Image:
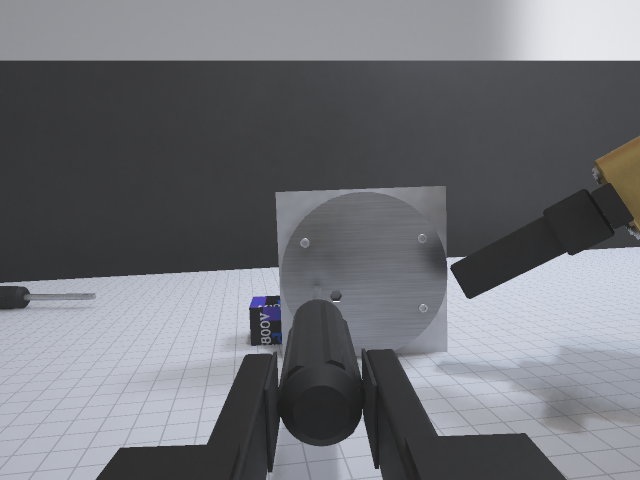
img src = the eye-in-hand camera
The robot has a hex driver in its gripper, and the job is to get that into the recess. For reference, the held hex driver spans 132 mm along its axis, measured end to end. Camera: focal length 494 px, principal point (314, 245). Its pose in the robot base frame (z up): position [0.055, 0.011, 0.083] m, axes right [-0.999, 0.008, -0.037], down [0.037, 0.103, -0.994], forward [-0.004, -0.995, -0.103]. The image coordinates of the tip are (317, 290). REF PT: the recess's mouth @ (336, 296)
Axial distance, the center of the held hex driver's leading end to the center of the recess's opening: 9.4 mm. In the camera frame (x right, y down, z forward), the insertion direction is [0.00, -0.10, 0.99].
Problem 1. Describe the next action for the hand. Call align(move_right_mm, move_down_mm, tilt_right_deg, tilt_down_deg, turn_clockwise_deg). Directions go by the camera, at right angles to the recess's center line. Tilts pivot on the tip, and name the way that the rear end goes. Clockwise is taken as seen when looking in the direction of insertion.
align(9.5, 4.8, 0, 0, 0)
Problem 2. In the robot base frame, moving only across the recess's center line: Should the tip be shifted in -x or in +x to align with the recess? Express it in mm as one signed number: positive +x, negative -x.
-9.3
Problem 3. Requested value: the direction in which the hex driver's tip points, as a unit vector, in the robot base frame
[-0.01, -1.00, 0.00]
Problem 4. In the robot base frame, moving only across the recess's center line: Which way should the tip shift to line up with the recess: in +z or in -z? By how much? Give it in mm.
5.1 mm -z
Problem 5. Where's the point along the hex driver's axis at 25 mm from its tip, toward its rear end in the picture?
(317, 301)
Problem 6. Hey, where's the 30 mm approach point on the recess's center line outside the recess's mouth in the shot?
(339, 310)
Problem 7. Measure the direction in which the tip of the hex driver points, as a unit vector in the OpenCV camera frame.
[0.00, -0.10, 0.99]
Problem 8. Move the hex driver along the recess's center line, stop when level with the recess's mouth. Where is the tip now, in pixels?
(316, 286)
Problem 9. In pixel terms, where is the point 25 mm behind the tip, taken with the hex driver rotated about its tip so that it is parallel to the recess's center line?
(317, 301)
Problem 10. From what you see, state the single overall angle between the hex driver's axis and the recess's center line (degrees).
0
